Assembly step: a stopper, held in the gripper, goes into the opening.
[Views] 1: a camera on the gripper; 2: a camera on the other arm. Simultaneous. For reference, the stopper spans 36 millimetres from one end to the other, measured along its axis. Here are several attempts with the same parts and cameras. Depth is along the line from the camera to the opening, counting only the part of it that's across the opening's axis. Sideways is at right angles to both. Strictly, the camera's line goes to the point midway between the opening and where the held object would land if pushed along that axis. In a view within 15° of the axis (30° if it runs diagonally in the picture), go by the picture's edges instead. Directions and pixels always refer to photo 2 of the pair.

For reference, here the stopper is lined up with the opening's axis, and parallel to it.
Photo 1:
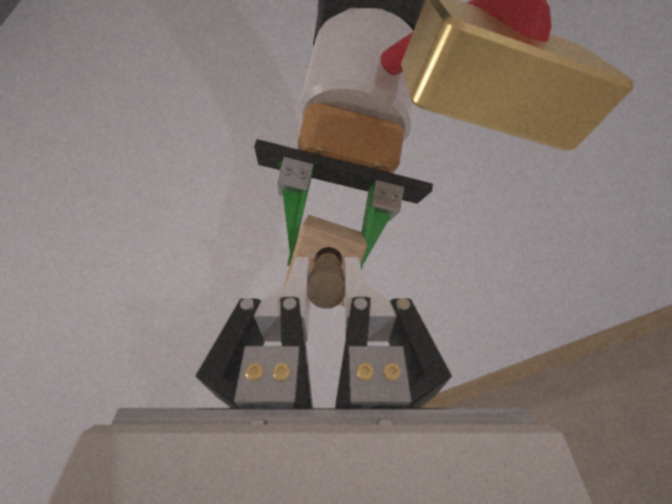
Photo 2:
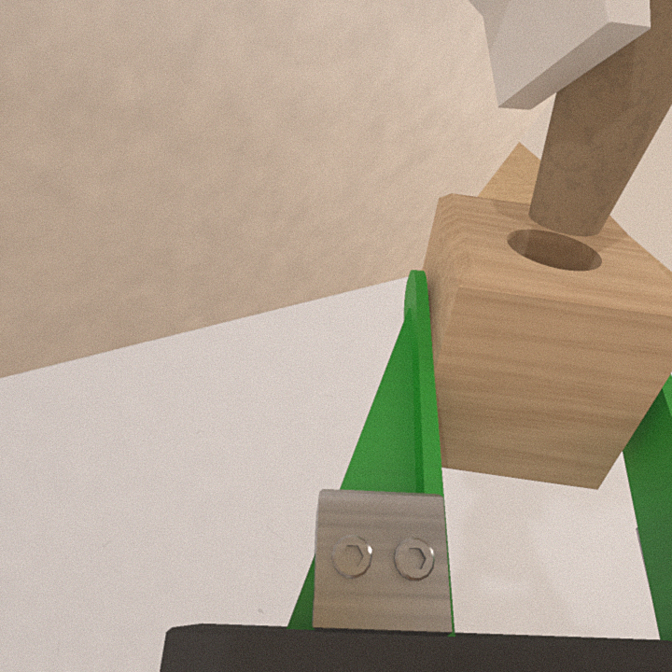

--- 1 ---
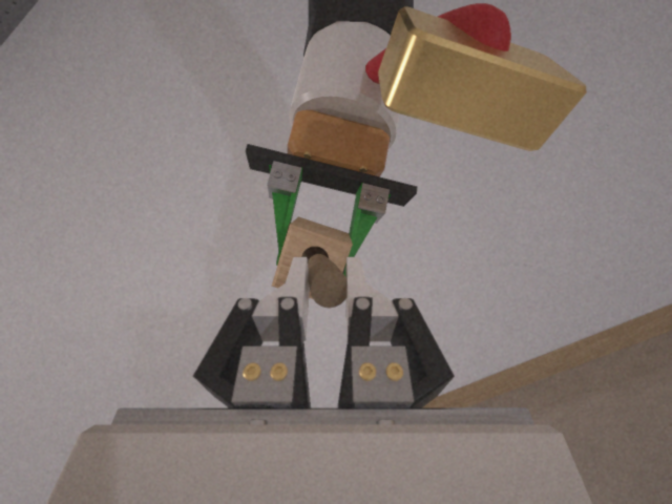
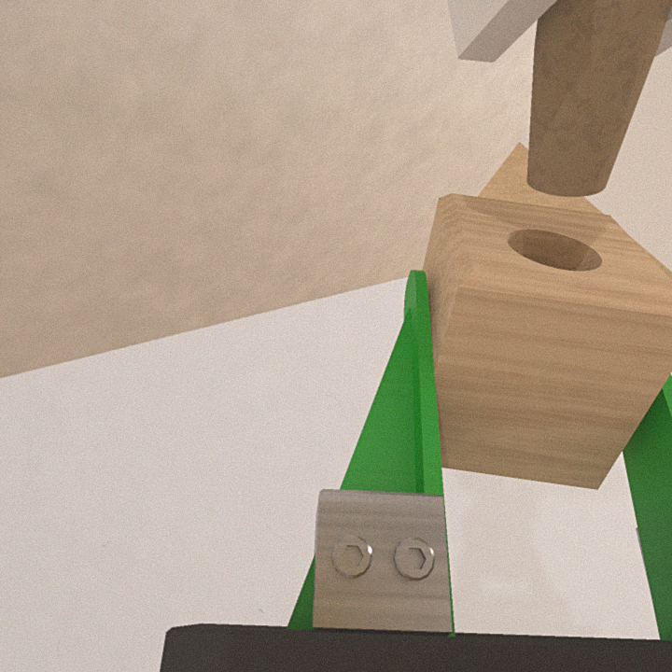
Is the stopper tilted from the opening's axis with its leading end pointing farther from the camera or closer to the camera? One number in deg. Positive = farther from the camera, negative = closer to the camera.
6
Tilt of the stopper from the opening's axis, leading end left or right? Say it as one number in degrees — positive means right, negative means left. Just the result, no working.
8
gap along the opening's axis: 10.9 mm
